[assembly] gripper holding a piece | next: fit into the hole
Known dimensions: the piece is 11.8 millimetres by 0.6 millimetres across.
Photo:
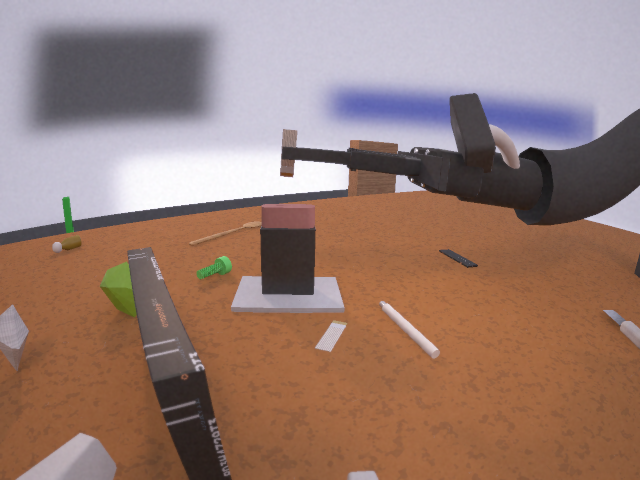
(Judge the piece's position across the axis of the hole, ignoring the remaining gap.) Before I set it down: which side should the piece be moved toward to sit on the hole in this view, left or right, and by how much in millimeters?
Left, 2 millimeters
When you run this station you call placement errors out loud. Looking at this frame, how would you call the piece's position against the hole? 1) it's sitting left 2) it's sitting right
2
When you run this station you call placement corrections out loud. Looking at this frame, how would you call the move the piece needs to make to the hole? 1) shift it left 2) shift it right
1
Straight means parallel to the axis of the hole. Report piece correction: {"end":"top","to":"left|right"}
{"end":"top","to":"left"}
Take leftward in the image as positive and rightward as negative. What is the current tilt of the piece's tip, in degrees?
3°
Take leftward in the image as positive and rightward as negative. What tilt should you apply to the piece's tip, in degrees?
-3°
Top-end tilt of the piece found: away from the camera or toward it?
The top end is tilted 19° toward the camera.
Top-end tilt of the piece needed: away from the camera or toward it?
The top end needs tilting 19° away from the camera.
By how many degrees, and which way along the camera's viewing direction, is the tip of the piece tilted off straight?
19° away from the camera
